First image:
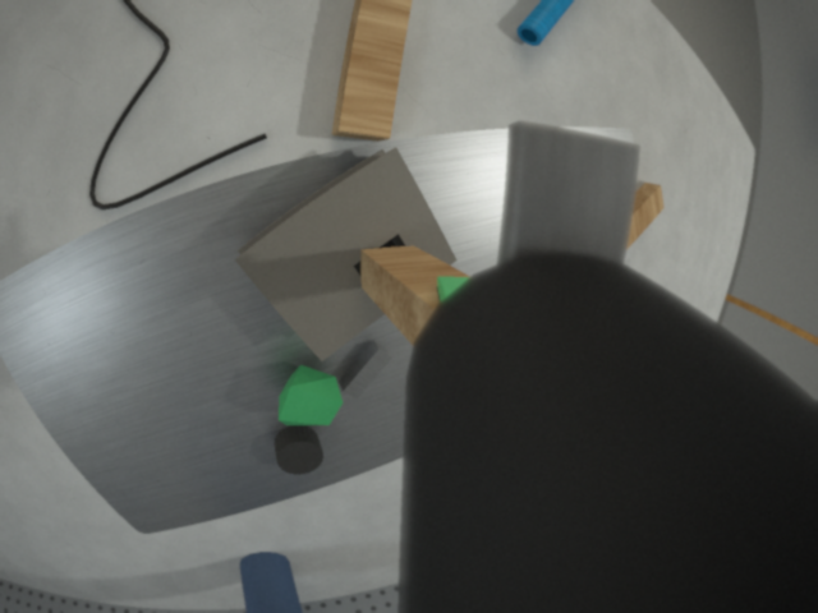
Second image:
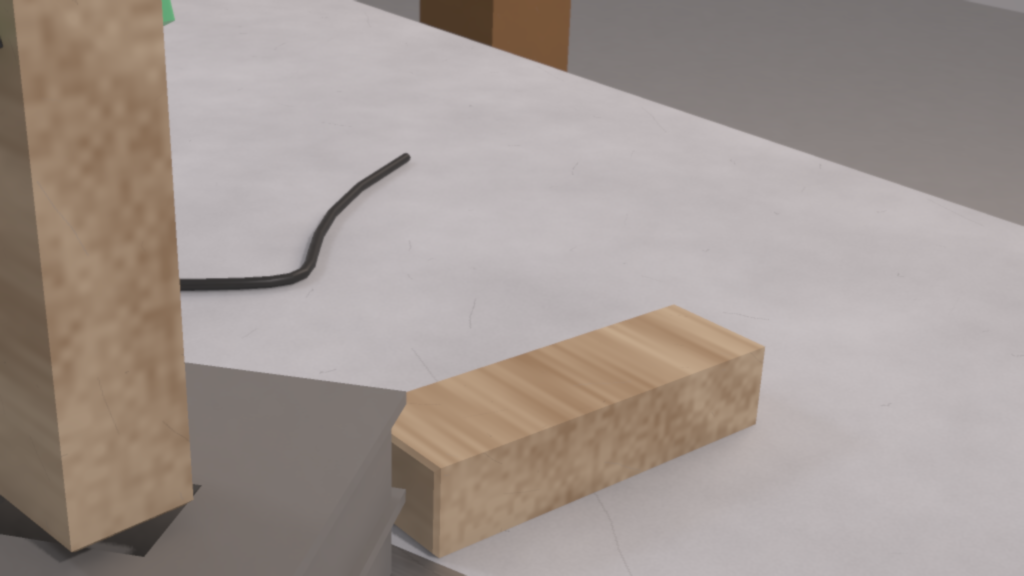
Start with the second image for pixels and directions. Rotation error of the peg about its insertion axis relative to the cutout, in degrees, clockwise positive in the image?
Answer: +32
